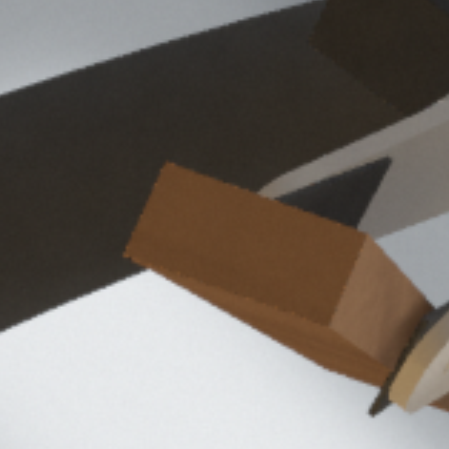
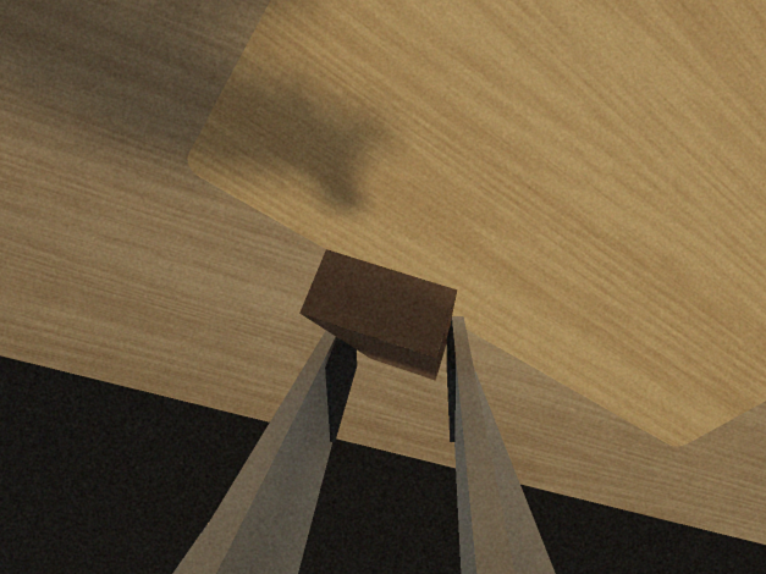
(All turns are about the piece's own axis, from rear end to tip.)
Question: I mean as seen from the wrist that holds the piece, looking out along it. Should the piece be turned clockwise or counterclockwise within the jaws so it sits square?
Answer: Counterclockwise
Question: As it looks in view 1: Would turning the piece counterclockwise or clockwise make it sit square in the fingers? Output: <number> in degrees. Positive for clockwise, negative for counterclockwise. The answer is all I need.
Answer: 18
